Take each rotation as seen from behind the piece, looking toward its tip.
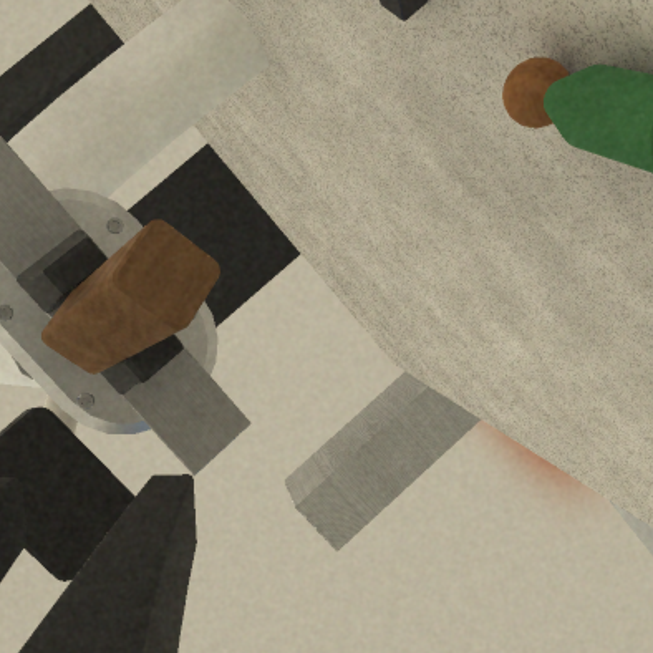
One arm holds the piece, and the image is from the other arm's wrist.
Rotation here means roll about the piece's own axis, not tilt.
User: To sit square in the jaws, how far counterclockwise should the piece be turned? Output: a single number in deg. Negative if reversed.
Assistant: 14
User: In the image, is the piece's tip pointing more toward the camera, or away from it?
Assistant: Toward
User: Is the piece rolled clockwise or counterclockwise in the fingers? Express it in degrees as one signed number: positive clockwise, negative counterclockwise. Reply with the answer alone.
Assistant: 14
